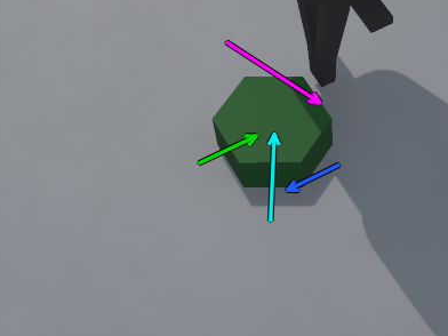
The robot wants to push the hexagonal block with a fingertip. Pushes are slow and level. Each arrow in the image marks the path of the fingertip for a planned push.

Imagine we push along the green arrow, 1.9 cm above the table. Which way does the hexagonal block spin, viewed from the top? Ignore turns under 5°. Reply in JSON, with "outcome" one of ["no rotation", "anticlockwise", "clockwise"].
{"outcome": "no rotation"}
